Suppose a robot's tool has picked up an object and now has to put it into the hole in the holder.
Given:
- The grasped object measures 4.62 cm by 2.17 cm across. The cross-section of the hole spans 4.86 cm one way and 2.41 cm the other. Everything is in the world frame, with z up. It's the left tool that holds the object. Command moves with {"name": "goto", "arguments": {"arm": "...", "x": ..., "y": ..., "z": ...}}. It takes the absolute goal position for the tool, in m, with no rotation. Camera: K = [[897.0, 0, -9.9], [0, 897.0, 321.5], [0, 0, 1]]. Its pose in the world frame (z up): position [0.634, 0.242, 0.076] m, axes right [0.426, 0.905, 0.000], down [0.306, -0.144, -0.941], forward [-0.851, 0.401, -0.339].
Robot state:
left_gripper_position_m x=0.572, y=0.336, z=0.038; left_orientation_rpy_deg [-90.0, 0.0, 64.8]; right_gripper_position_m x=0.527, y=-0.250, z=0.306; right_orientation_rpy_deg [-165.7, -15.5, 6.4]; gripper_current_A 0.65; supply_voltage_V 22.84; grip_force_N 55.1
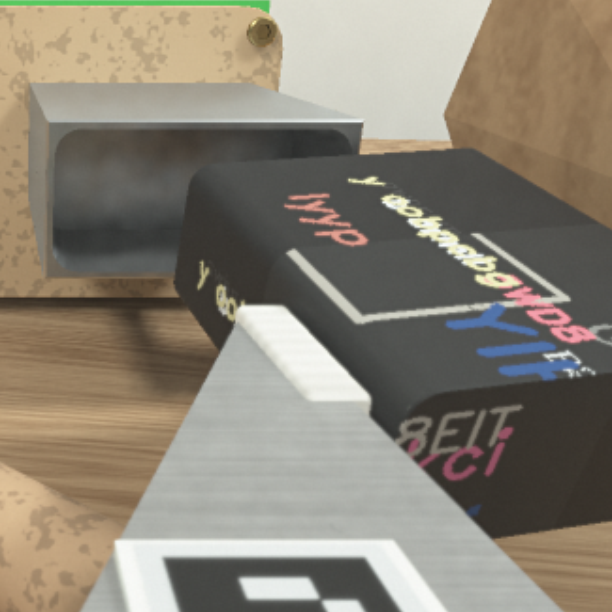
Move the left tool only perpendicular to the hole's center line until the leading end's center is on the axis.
{"name": "goto", "arguments": {"arm": "left", "x": 0.566, "y": 0.322, "z": 0.038}}
